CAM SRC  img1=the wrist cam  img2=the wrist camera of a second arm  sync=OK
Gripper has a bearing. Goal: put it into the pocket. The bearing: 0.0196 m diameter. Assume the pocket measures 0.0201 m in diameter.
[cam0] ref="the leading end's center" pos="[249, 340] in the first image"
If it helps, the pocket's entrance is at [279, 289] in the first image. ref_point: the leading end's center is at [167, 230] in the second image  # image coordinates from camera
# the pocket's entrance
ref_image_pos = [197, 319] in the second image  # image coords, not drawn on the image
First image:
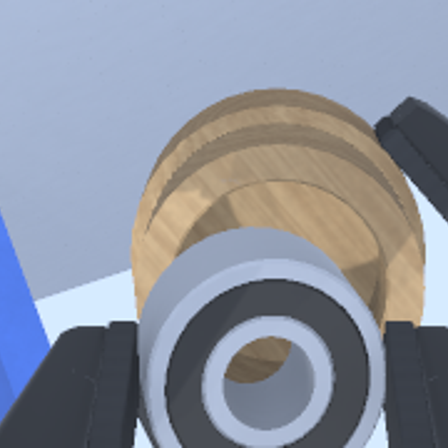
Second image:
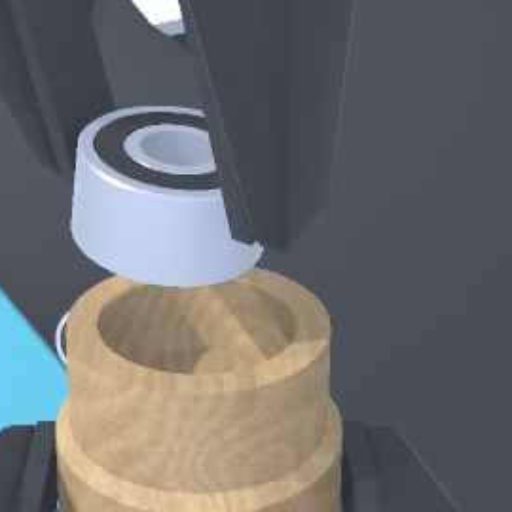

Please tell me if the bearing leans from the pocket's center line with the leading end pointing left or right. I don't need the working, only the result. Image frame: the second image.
left

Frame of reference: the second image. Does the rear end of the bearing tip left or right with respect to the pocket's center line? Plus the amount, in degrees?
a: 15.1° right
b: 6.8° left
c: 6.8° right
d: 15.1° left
c

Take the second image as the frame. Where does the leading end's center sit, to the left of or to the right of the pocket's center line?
left

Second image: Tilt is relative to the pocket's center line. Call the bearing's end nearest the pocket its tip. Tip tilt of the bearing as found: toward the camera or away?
As found, the tip is tilted 7.4° away from the camera.

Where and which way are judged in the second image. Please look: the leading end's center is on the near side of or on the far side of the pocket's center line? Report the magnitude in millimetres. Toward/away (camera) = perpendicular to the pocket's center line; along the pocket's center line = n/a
far side, 0.8 mm

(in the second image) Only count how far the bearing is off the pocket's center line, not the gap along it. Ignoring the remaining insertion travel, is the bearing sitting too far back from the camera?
Yes.

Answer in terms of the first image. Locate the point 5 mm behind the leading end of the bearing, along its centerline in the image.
[259, 362]

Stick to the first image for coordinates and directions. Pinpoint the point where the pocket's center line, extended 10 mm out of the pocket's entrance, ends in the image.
[281, 326]

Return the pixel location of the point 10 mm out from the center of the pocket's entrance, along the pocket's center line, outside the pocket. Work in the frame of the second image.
[197, 229]

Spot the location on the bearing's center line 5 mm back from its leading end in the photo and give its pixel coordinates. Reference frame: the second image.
[173, 186]

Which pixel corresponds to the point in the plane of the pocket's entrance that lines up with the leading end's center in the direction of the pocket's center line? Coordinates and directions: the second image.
[169, 315]

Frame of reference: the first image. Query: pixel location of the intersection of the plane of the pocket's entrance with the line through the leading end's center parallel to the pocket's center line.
[250, 304]

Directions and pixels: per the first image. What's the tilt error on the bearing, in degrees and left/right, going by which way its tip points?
9.9° left

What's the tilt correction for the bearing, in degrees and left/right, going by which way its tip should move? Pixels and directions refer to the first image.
9.9° right
